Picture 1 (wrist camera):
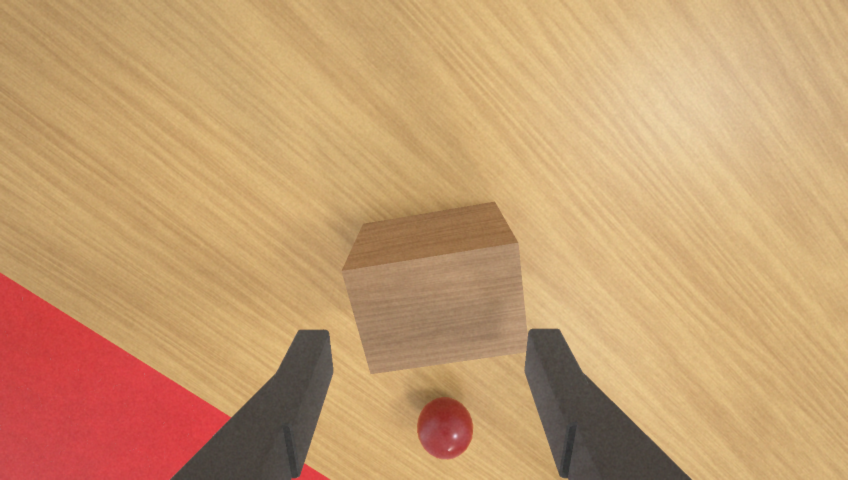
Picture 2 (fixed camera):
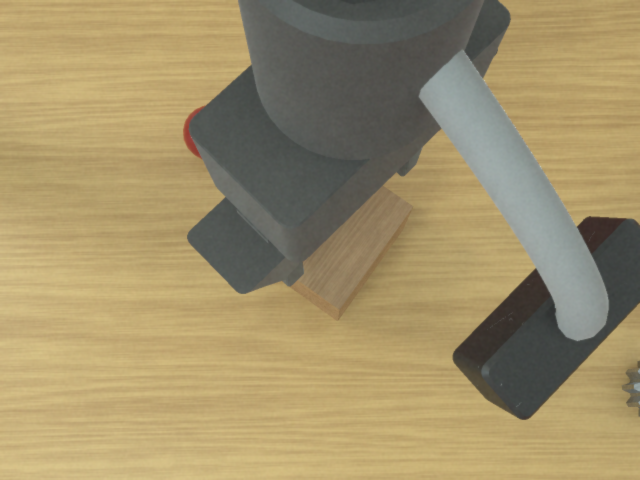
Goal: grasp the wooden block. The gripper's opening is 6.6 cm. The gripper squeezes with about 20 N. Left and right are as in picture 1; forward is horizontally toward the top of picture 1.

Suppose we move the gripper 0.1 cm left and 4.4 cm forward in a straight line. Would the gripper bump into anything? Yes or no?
No
